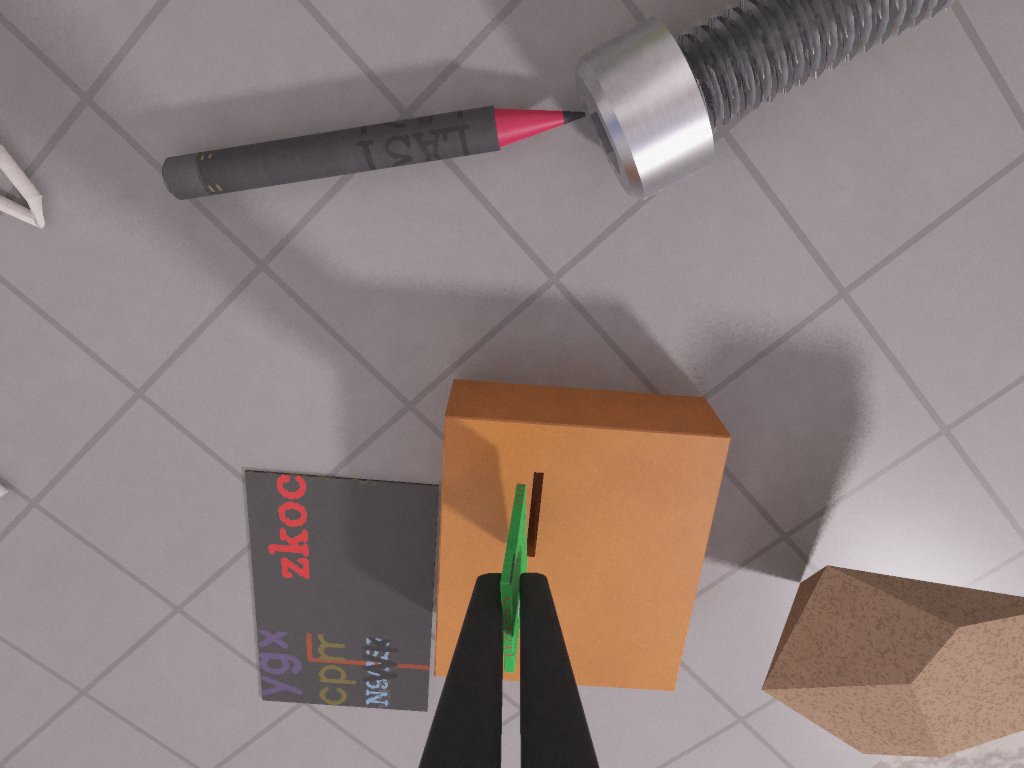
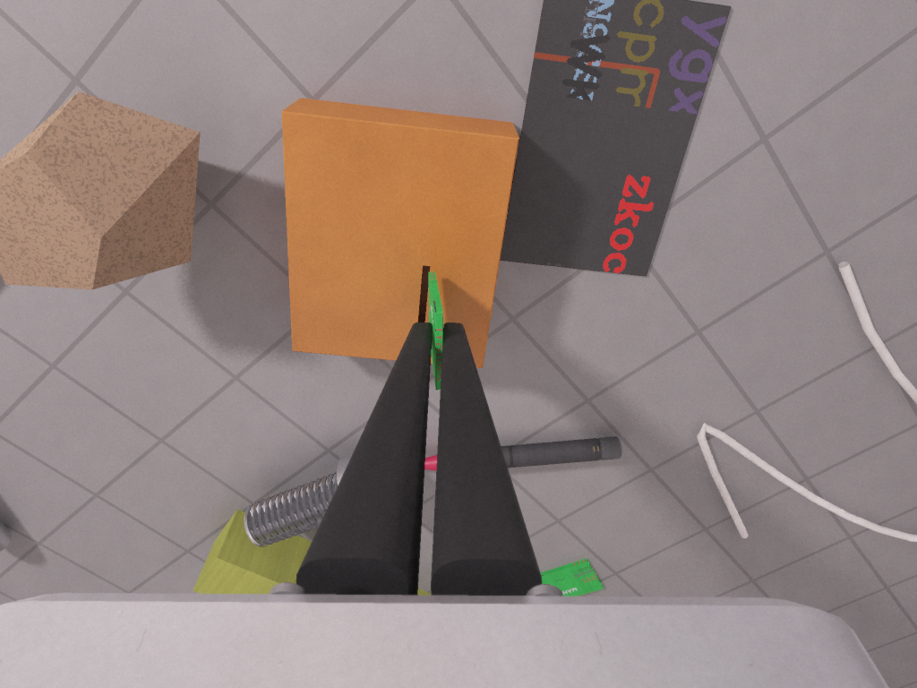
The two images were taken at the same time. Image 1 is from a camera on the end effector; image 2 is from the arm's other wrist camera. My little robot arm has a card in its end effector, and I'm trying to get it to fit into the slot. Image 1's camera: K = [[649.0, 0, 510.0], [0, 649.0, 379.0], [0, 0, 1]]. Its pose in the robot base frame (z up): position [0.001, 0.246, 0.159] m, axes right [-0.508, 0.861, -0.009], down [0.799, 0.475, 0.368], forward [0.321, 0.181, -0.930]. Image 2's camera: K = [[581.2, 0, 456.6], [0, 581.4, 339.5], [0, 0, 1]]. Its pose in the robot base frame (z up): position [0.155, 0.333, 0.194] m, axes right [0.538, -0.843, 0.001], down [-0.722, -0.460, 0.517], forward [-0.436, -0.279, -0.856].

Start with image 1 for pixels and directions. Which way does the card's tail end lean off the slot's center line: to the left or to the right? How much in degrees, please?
6° left
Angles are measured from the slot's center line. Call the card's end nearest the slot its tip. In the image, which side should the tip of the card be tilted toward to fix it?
Left
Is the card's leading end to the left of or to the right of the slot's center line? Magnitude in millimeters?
3.0 mm left
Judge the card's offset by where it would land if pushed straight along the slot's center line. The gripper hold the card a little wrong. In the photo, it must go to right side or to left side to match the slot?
Right side
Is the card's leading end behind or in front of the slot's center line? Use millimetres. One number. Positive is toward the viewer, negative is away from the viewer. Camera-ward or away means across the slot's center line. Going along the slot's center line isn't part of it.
0.4
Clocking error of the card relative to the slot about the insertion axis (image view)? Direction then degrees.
CCW 6 deg
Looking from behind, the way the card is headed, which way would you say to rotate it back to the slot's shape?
Clockwise.
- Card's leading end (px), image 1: [522, 524]
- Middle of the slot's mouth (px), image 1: [534, 515]
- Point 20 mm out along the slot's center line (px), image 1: [536, 567]
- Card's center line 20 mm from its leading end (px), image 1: [513, 585]
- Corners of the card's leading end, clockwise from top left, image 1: [516, 483], [525, 483], [527, 563], [518, 563]
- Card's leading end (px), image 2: [432, 306]
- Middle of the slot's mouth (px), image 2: [423, 299]
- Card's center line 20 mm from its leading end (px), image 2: [436, 333]
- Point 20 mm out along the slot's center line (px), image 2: [420, 330]
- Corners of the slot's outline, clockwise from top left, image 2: [422, 265], [430, 266], [424, 331], [417, 331]
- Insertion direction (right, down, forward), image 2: [0.00, -0.52, 0.86]
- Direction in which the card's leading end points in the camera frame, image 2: [-0.10, -0.44, 0.89]
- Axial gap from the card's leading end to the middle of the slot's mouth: 4.2 mm
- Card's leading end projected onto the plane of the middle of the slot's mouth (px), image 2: [432, 300]
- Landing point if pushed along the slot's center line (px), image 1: [522, 514]
